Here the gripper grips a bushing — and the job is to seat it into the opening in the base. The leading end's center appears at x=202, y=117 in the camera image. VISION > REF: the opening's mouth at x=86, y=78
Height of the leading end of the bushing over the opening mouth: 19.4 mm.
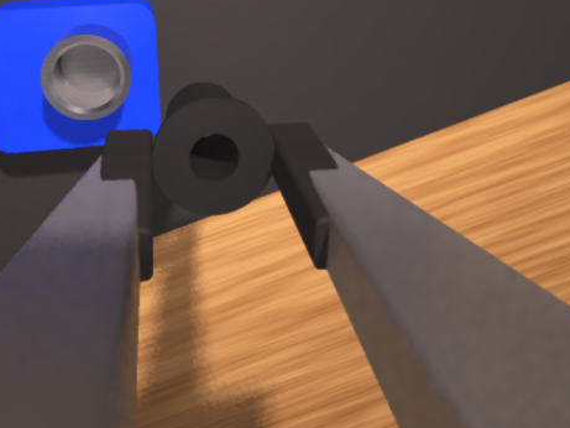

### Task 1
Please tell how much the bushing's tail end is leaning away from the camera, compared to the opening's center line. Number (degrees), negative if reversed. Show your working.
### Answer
Leading end at x=202, y=117
20 mm back along its center line: x=213, y=153
If it were straight, that would be at x=216, y=158
The difference has a component of 4.9 px towards the camera
At about 4.79 px/mm, that's 4.9 / 4.79 = 1.0 mm
Its tail end leans asin(1.0 / 20) = 3° that way, so its leading end points away from the camera
Answer: -3

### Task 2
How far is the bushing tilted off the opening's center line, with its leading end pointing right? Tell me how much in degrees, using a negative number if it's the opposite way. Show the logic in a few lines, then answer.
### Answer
Leading end at x=202, y=117
20 mm back along its center line: x=213, y=153
If it were straight, that would be at x=216, y=158
The difference has a component of 3.2 px left
At about 5.09 px/mm, that's 3.2 / 5.09 = 0.6 mm
Its tail end leans asin(0.6 / 20) = 2° that way, so its leading end points right
Answer: 2

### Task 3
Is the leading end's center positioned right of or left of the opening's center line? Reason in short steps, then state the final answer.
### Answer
Leading end at x=202, y=117, opening at x=86, y=78
Gap along the axis ≈ 19.4 mm
Pushed straight in, it lands at x=193, y=90
Its miss has a component of 106.8 px right
Scale that way ≈ 3.65 px/mm
Offset = 106.8 / 3.65 = 29.3 mm
Answer: Right

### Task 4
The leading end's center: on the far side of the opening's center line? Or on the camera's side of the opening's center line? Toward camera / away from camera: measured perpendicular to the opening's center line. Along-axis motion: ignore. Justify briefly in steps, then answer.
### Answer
Leading end at x=202, y=117, opening at x=86, y=78
Gap along the axis ≈ 19.4 mm
Pushed straight in, it lands at x=193, y=90
Its miss has a component of 13.7 px away from the camera
Scale that way ≈ 3.48 px/mm
Offset = 13.7 / 3.48 = 3.9 mm
Answer: Far side

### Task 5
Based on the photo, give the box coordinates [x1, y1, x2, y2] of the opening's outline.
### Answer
[51, 45, 120, 110]

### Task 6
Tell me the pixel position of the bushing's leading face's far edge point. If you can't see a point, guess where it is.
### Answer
x=201, y=152

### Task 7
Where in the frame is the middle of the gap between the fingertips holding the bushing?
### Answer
x=209, y=144

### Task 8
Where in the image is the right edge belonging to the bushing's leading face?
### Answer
x=238, y=117
